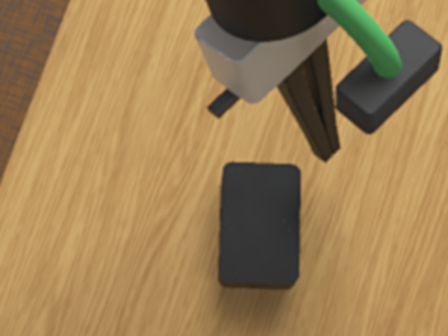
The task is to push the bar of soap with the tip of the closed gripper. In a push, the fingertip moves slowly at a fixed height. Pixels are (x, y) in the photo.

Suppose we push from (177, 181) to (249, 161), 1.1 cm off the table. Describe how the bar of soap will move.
It slides, and turns clockwise by about 20° (seen from above).
